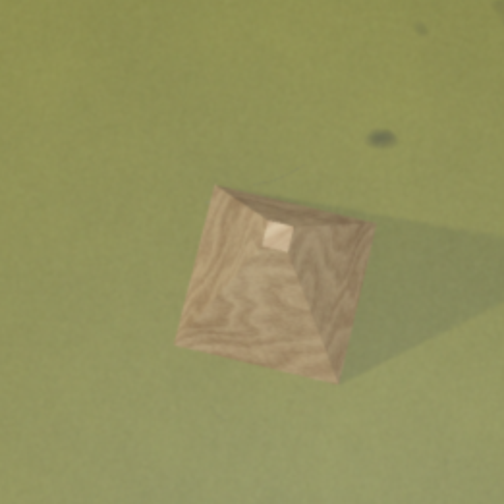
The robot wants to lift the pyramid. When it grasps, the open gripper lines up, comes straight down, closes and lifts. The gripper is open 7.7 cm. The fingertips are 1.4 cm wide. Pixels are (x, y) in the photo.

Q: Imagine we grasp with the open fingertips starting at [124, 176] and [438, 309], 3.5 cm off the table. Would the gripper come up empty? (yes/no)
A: no
